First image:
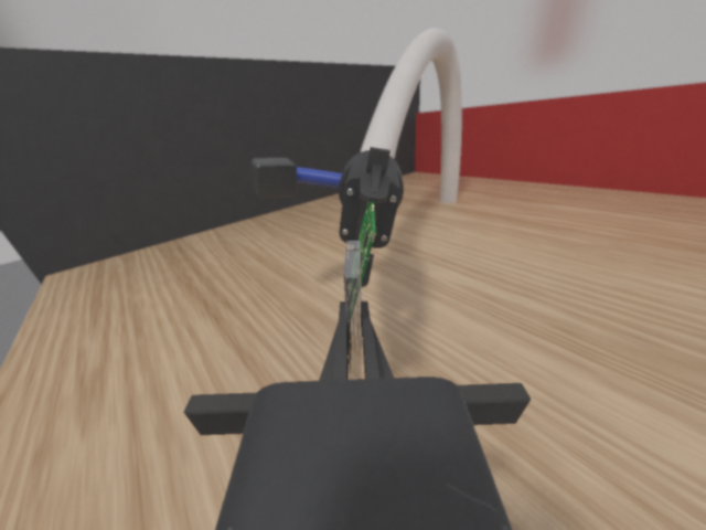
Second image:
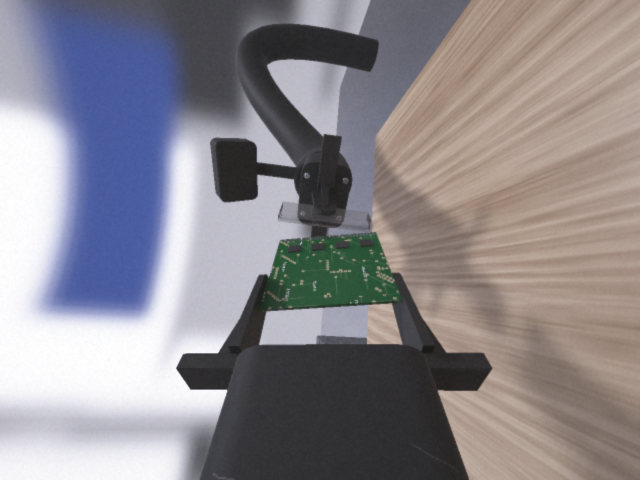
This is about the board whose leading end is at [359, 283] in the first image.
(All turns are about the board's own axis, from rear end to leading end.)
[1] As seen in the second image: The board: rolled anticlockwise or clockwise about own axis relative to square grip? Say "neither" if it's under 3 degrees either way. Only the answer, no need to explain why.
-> Anticlockwise
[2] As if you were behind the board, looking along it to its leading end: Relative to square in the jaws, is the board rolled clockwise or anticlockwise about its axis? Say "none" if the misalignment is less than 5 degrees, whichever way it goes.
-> none
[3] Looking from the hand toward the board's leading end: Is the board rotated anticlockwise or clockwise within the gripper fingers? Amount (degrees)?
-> Anticlockwise, 4 degrees
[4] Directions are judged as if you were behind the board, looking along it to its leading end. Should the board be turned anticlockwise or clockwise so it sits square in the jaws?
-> Clockwise
